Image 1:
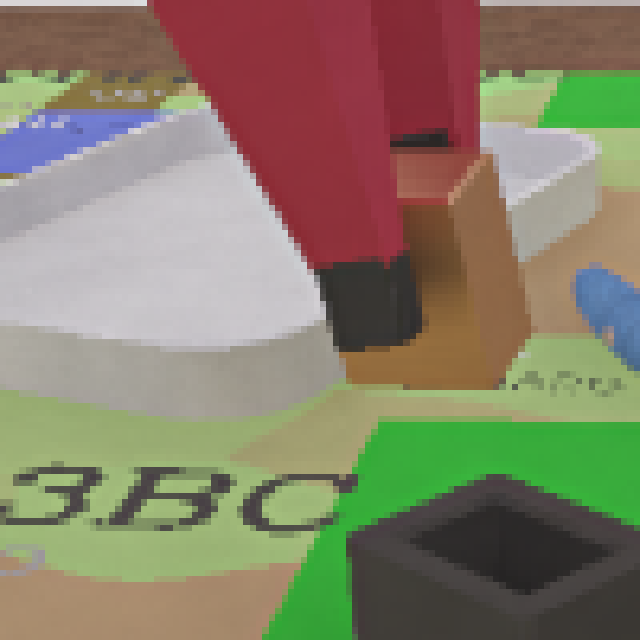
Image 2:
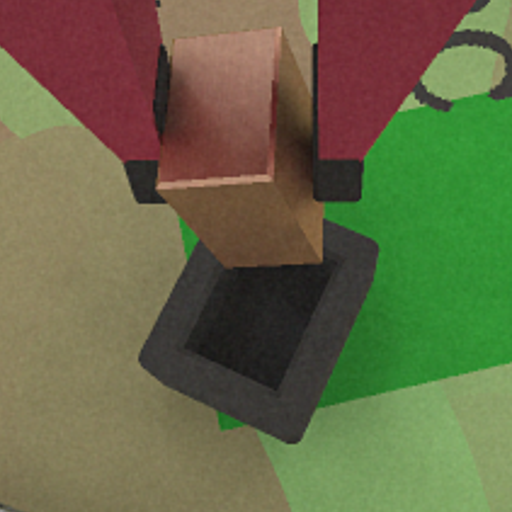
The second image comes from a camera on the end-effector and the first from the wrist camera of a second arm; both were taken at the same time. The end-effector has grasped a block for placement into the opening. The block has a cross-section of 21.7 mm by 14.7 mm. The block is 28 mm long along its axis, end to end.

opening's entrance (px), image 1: [509, 540]
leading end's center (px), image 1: [442, 362]
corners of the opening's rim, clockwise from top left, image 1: [400, 535], [494, 494], [620, 545], [525, 590]
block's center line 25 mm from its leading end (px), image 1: [400, 197]
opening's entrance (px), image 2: [260, 302]
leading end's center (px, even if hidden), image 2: [277, 199]
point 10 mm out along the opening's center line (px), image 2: [256, 288]
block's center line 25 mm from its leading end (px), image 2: [226, 117]
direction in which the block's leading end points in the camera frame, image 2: [0.23, 0.38, 0.89]
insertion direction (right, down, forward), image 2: [0.02, 0.31, 0.95]
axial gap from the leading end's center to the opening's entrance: 23.6 mm
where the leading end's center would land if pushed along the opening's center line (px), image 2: [284, 245]
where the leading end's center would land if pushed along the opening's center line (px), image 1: [451, 519]
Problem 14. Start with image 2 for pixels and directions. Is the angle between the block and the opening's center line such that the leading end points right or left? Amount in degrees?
right, 11 degrees
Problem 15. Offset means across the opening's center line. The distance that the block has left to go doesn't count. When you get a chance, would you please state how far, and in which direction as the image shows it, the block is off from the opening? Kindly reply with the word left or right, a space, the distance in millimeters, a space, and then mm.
right 6.0 mm
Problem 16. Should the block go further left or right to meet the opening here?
left
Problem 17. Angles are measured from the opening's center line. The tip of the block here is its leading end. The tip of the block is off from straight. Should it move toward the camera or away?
away
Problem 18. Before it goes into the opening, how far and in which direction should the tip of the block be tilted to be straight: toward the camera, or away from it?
8° away from the camera
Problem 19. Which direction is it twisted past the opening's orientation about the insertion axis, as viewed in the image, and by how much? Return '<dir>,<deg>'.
counterclockwise,23
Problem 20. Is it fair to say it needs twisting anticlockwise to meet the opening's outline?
No
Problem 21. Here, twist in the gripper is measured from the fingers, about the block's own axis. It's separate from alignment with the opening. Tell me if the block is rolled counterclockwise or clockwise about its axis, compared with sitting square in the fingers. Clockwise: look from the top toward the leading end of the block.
clockwise
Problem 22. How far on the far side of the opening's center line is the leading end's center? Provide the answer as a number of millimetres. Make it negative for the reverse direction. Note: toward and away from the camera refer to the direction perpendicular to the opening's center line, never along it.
9.4
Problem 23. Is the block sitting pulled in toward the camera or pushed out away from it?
Pushed out away from the camera, 9.4 mm.
